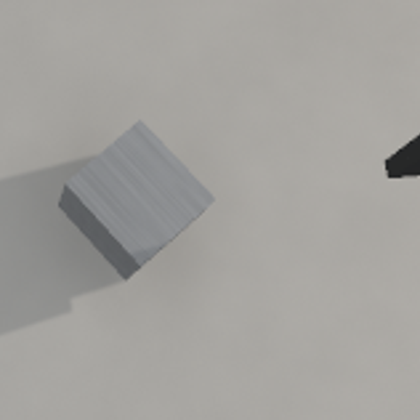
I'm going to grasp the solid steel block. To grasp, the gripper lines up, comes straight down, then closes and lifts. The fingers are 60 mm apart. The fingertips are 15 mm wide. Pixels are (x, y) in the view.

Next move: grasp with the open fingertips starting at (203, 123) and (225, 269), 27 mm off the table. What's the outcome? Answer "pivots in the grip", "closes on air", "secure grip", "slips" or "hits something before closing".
slips
